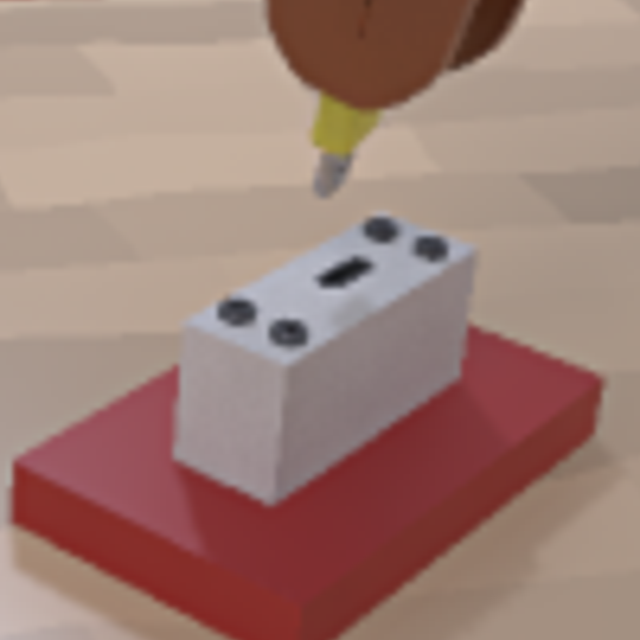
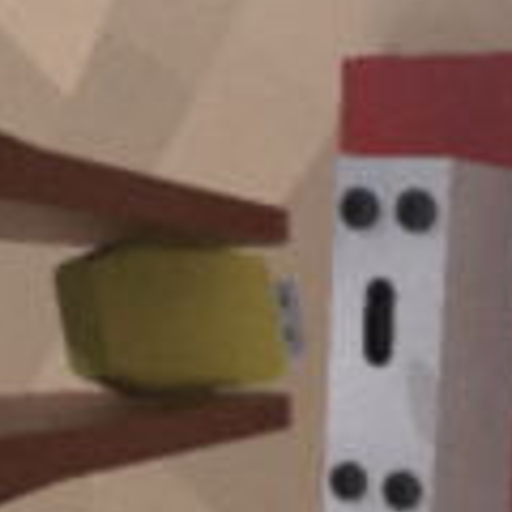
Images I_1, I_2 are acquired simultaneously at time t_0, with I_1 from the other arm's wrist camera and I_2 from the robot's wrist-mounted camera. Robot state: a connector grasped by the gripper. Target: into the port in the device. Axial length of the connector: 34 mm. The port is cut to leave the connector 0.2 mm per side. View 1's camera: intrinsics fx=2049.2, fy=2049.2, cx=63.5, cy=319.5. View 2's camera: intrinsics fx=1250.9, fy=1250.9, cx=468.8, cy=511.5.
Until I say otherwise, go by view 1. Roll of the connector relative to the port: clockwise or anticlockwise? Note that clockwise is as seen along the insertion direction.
anticlockwise

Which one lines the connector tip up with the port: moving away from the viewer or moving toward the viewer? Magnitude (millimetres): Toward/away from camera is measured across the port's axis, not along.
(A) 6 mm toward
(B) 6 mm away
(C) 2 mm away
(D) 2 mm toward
D

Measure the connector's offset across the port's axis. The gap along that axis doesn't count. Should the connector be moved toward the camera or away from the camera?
toward the camera

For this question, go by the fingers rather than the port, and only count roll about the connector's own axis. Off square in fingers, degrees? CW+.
-10.4°

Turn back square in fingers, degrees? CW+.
+10.4°

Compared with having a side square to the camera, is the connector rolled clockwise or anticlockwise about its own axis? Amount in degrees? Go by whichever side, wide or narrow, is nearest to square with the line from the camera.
Unclear from this view: somewhere between 36.0° clockwise and 8.0° anticlockwise. I'd look again from closer, or from another side.

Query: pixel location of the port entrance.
(345, 273)

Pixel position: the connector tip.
(329, 184)

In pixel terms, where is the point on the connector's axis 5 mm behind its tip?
(339, 148)

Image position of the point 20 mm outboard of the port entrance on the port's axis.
(362, 121)

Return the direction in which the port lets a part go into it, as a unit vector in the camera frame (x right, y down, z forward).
[-0.04, 0.88, 0.48]

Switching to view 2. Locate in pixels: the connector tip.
(292, 320)

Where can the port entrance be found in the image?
(378, 322)

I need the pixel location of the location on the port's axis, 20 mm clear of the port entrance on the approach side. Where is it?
(261, 325)

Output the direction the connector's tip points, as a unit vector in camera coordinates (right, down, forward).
[0.37, -0.14, 0.92]

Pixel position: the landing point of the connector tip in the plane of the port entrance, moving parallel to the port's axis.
(352, 319)

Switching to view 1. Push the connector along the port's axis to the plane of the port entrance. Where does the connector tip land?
(321, 263)

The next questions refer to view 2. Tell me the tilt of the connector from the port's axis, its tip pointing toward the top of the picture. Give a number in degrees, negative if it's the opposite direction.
-0.7
